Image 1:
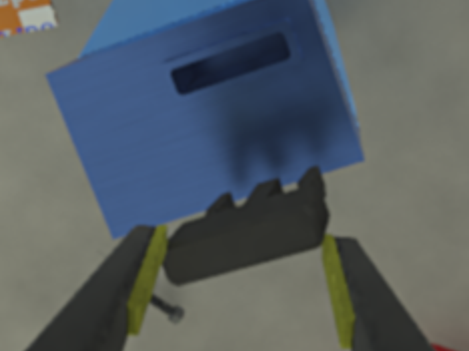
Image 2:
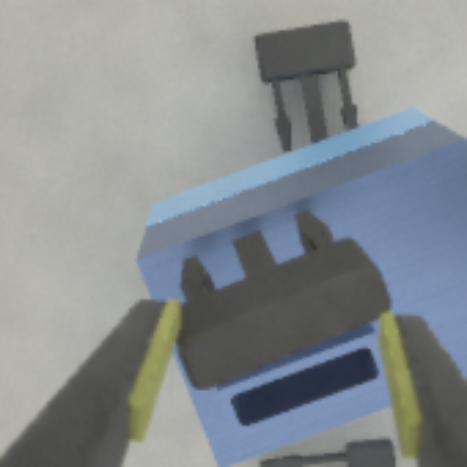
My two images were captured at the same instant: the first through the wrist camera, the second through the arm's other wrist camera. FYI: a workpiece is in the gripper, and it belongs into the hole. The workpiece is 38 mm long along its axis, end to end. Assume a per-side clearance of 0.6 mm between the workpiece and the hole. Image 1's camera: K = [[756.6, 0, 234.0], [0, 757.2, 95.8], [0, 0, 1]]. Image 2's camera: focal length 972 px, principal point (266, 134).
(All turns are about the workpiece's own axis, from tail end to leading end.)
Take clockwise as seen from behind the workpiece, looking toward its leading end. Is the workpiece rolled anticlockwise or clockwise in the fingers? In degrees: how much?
23° anticlockwise
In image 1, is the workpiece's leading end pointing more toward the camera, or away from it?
away
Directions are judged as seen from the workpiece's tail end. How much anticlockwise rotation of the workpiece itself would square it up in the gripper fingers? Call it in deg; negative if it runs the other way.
-23
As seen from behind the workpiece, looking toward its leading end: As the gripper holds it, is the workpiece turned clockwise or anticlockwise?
anticlockwise
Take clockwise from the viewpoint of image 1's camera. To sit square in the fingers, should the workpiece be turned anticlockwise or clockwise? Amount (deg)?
23° clockwise
